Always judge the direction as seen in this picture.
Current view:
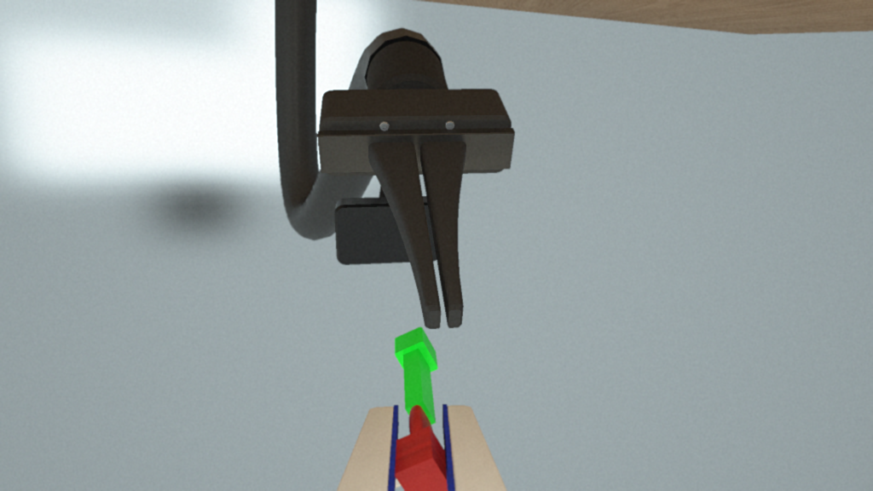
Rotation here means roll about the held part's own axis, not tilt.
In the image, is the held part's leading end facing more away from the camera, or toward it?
Away
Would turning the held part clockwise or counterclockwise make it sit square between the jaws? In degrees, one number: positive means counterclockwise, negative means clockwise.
-25
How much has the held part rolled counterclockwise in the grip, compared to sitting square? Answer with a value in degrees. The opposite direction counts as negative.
25
